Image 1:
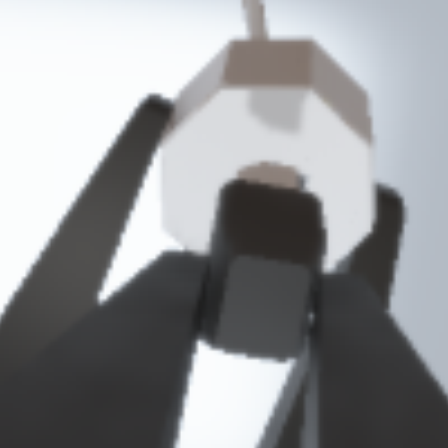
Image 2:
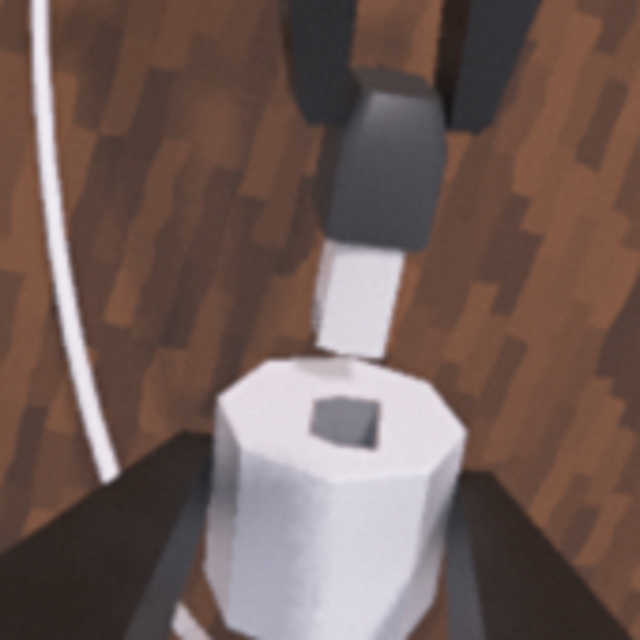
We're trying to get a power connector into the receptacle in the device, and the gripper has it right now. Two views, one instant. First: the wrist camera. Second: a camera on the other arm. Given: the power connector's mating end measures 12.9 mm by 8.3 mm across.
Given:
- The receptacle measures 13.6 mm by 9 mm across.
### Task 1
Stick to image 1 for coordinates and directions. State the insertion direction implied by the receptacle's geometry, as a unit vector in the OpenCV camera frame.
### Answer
[-0.05, -0.32, 0.95]
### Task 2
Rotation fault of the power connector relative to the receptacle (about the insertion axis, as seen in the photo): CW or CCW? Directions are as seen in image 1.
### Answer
CCW
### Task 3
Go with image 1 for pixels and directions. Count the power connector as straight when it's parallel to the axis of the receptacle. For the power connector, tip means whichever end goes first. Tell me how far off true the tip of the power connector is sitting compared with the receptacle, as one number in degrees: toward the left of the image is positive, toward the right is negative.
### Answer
3°
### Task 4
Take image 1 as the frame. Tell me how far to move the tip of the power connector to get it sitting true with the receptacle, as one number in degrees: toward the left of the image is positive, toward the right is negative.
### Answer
-3°
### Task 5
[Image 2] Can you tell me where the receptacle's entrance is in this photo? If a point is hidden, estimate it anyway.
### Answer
[345, 421]
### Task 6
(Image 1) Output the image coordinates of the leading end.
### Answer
[259, 203]
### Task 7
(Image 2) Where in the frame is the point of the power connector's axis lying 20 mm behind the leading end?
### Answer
[371, 198]
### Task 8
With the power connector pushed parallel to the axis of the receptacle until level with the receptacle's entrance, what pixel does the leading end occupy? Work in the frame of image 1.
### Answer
[262, 178]
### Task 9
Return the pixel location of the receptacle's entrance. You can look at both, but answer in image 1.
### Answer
[263, 205]
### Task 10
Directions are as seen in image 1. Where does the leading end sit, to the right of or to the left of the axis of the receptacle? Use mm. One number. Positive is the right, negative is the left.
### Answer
-0.6
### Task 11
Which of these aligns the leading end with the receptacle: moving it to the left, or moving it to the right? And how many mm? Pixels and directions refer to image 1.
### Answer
0.6 mm right
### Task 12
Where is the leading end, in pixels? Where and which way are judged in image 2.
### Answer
[344, 334]
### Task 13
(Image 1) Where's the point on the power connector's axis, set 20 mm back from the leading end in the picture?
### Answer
[261, 258]
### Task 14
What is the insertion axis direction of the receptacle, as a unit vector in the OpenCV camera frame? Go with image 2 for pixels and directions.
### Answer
[-0.15, 0.88, 0.45]
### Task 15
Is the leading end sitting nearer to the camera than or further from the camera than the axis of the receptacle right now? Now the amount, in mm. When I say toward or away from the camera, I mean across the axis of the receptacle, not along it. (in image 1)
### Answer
4.4 mm nearer
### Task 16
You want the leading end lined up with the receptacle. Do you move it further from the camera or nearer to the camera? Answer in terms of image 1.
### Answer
Further
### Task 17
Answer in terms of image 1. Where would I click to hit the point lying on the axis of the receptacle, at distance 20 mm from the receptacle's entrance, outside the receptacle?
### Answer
[258, 254]
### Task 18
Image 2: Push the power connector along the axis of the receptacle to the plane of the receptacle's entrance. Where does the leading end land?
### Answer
[334, 405]
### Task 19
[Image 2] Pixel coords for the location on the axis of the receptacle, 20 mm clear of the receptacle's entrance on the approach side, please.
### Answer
[364, 288]
